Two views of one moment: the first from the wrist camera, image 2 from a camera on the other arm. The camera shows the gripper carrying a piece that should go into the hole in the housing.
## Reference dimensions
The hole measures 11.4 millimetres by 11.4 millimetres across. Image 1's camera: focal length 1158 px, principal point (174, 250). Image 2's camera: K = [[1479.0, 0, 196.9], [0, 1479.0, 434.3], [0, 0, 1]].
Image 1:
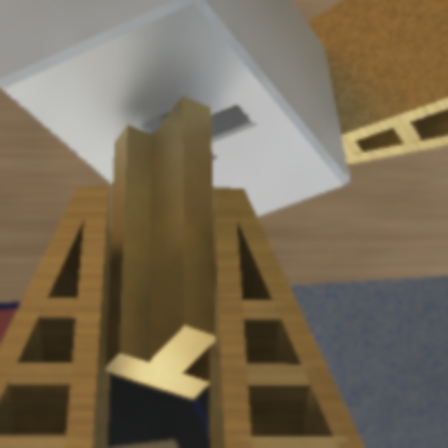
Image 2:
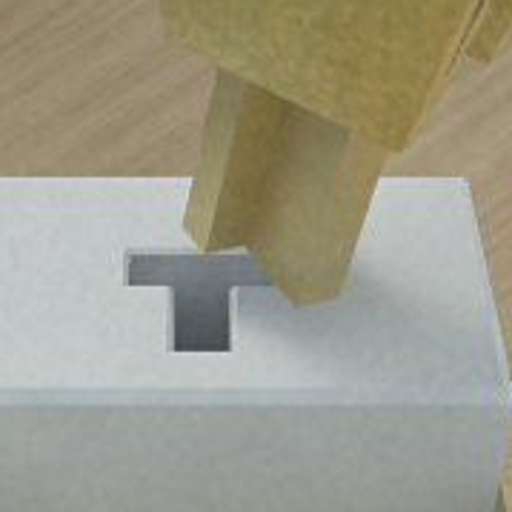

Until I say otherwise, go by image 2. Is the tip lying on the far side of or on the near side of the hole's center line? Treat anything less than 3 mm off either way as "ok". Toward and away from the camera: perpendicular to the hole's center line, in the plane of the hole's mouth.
ok

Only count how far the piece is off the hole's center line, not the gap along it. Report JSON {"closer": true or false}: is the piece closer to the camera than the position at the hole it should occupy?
{"closer": false}

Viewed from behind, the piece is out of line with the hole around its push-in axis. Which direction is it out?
Counterclockwise

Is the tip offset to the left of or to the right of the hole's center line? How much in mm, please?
5.7 mm right

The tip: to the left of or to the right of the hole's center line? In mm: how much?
5.7 mm right

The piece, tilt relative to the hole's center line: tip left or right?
Left

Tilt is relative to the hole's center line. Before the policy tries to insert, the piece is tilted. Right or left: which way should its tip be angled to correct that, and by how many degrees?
Right, 11 degrees
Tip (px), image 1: (174, 130)
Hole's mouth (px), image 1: (205, 131)
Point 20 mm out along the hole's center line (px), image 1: (221, 267)
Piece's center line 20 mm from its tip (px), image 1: (174, 254)
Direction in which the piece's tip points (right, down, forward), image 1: [0.00, -0.76, 0.65]
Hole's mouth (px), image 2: (202, 297)
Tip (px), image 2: (278, 256)
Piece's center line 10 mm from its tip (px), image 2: (310, 147)
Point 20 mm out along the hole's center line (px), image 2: (203, 64)
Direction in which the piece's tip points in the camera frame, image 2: [-0.18, 0.68, 0.71]
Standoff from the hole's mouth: 2.6 mm
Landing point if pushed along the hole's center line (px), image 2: (277, 283)
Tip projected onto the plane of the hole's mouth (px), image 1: (172, 113)

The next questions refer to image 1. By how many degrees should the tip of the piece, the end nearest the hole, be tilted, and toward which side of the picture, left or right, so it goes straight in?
4° to the left

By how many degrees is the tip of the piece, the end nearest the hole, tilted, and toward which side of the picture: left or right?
4° to the right
